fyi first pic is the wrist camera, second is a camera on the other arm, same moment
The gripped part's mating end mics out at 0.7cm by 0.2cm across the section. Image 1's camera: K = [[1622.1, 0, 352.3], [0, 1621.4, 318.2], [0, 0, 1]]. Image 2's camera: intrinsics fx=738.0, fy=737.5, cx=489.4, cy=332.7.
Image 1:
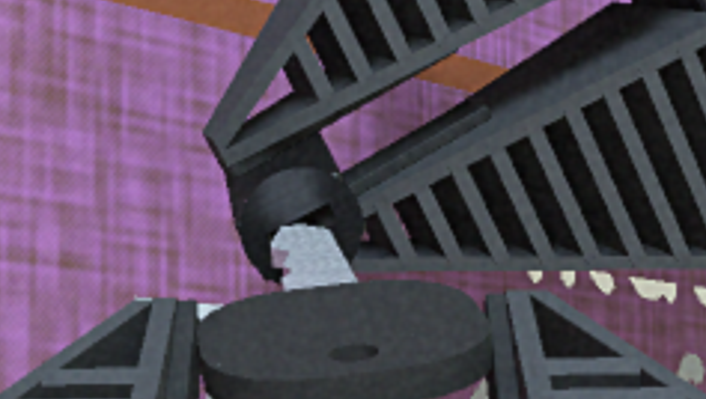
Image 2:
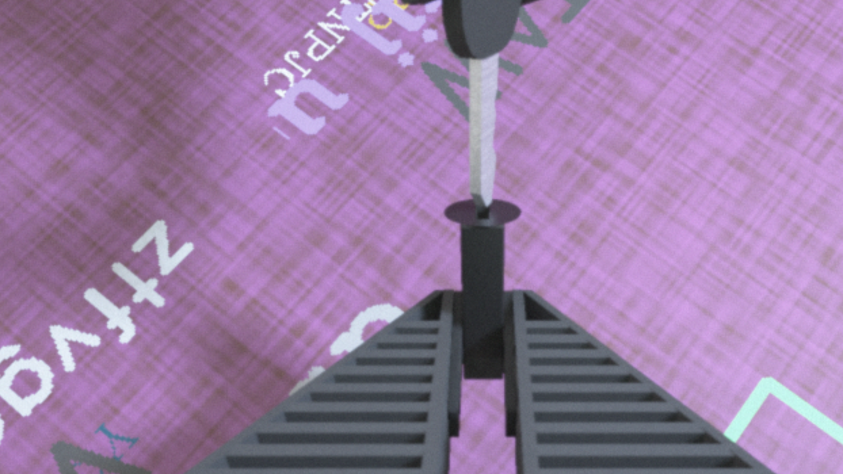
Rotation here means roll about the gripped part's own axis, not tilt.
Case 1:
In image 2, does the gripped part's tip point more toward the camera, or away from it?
away
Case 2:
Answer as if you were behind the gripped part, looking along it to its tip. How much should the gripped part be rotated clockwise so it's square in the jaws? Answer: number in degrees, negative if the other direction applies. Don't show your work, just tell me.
3
